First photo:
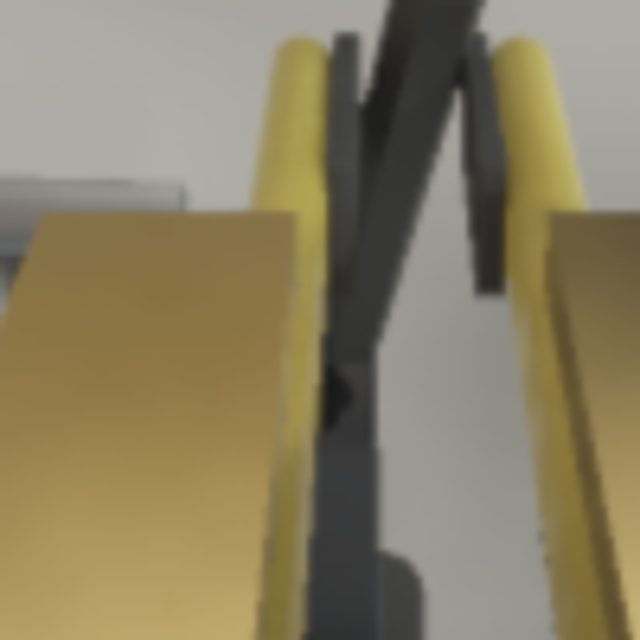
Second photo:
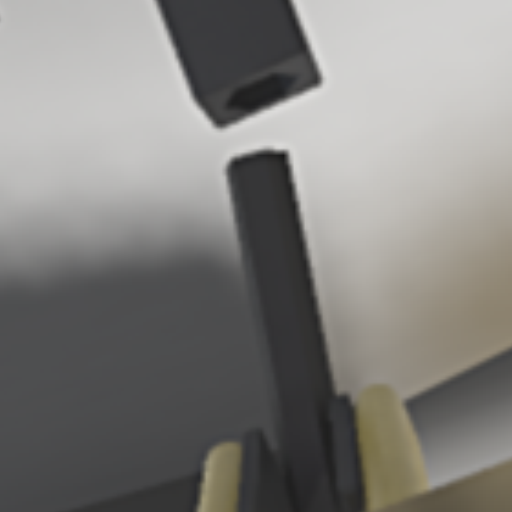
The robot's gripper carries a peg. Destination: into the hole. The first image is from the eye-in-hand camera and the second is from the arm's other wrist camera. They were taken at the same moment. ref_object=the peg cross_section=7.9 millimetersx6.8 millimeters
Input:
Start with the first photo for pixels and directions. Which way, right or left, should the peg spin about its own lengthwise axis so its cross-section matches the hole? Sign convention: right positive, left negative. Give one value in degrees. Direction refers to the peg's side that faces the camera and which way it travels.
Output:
-5

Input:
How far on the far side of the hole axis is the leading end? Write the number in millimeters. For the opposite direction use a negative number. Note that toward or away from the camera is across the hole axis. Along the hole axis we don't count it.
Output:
2.8

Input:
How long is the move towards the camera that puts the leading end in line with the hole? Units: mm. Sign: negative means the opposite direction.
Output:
2.8
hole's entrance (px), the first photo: (309, 394)
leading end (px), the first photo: (344, 336)
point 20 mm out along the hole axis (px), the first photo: (303, 275)
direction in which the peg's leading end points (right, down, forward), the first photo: [-0.17, 0.65, 0.74]
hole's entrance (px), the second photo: (261, 93)
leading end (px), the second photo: (256, 159)
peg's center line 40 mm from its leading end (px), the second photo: (322, 499)
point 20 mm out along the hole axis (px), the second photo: (324, 255)
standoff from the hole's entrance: 5.9 mm
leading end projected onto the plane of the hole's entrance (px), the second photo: (238, 113)
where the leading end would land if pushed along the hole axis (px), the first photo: (345, 369)
